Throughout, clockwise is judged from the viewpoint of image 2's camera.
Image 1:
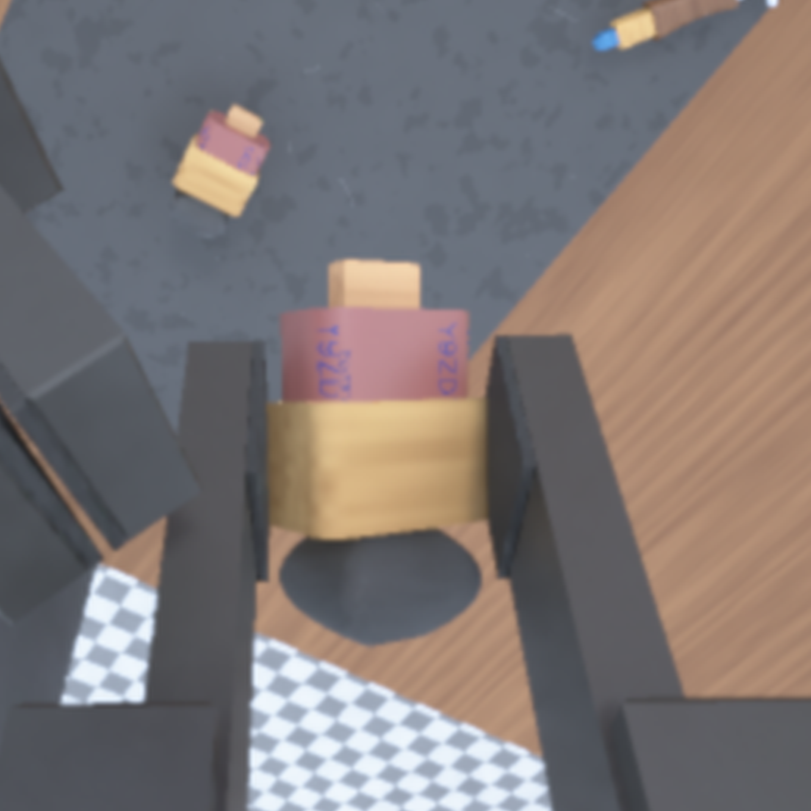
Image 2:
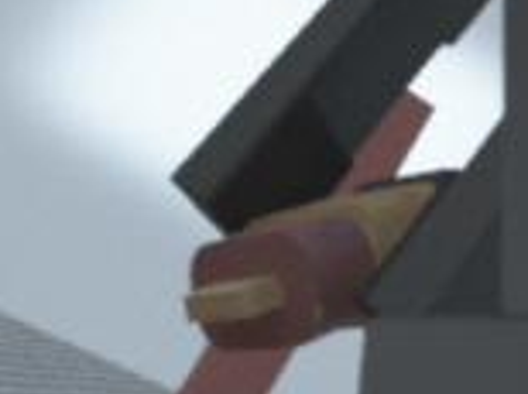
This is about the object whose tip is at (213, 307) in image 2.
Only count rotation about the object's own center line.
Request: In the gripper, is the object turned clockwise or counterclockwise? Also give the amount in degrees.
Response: 32° counterclockwise

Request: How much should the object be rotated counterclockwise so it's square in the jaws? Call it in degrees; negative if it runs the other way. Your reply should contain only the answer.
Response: -32
